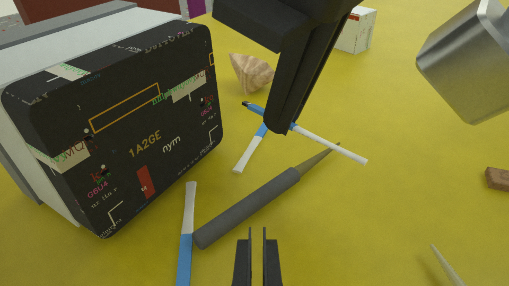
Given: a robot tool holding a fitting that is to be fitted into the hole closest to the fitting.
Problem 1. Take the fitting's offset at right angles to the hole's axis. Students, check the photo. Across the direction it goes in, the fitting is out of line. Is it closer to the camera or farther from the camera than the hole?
Closer
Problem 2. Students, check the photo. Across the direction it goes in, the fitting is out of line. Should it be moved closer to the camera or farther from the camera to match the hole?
Farther
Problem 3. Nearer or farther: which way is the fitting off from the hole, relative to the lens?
Nearer
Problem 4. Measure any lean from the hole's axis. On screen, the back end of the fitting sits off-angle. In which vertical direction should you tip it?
Up
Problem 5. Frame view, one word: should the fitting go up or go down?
down
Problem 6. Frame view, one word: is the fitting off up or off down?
up
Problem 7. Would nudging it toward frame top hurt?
Yes
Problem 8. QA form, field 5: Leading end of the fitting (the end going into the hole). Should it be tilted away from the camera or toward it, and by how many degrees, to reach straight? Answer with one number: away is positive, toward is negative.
2.0°
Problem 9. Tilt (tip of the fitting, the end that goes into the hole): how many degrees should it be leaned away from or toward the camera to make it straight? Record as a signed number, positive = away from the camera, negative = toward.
2.0°
